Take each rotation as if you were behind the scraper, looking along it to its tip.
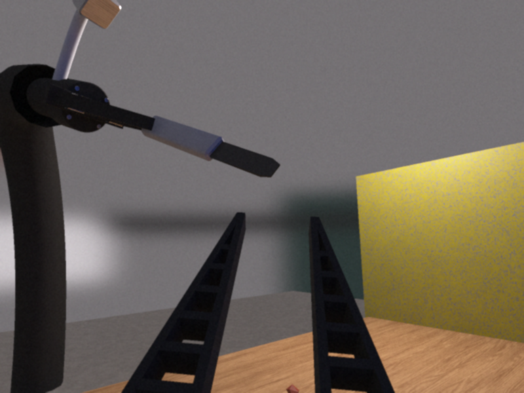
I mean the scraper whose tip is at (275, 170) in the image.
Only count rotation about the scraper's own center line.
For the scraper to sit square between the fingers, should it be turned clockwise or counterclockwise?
Clockwise
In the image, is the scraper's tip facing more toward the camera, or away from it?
Toward
